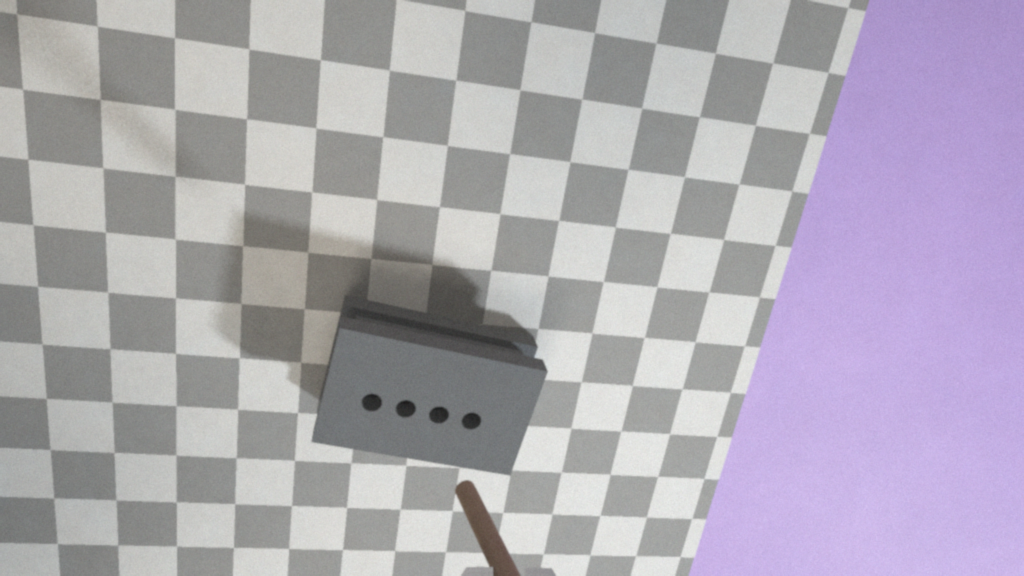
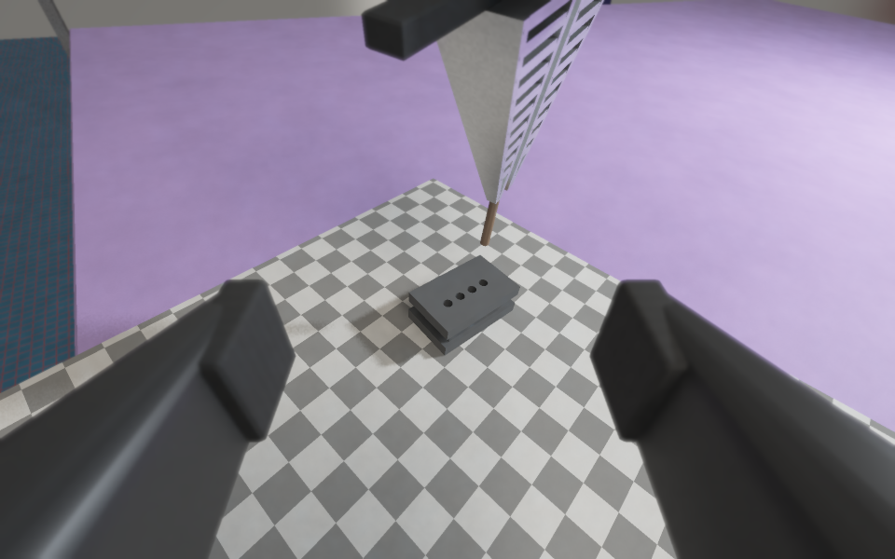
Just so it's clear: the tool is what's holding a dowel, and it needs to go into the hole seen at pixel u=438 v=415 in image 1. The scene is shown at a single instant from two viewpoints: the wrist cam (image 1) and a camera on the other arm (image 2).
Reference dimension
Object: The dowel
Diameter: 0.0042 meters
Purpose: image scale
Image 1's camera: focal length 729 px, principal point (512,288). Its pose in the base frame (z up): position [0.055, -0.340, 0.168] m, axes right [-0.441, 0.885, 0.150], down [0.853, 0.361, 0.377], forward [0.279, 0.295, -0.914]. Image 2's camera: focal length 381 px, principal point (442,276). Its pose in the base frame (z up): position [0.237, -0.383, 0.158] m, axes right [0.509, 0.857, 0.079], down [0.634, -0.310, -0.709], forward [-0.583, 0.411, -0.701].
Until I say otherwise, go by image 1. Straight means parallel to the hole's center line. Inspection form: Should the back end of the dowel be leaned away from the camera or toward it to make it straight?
The back end should be leaned 2° away from the camera.

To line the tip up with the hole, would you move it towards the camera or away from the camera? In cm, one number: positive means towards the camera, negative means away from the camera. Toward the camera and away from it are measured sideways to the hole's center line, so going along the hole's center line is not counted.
0.1

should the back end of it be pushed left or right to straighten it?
left

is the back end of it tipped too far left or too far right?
right

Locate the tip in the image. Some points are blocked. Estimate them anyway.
(464,487)

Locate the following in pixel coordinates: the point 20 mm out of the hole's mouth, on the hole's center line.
(444,465)

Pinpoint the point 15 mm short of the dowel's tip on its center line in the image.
(486,533)

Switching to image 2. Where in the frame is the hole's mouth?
(471,289)

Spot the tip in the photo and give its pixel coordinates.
(484,244)

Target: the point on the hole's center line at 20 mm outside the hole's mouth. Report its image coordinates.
(477,260)

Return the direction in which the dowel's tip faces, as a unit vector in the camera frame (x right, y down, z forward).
[-0.14, 0.82, 0.56]

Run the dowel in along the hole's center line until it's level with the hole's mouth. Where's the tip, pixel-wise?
(475,285)

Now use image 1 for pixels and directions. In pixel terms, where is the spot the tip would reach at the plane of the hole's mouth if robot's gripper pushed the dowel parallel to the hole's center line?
(453,414)

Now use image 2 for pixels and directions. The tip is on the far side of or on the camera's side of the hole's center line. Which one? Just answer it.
Far side

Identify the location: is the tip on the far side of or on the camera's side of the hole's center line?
Far side
